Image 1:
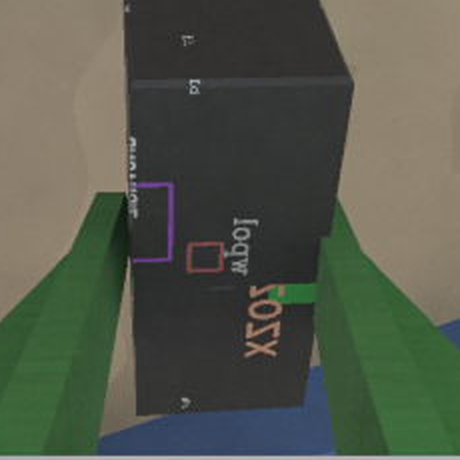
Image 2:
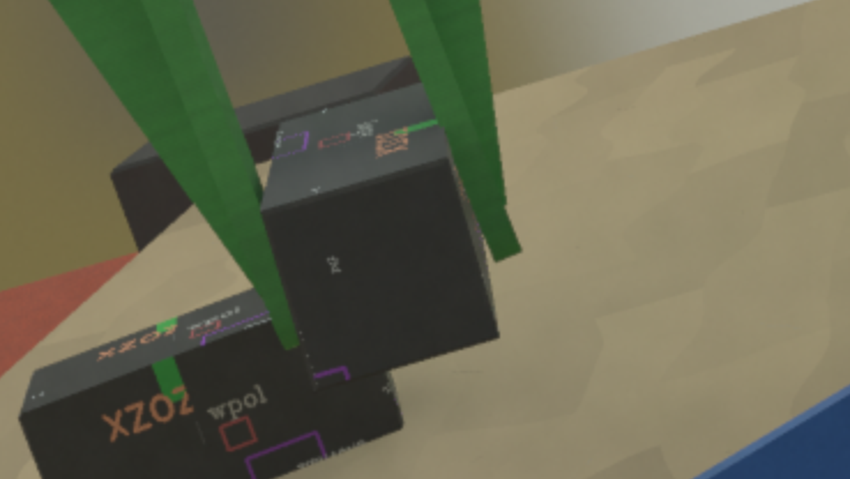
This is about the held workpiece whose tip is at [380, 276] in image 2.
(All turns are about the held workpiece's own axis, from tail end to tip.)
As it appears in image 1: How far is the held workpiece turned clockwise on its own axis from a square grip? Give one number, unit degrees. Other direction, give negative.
-6
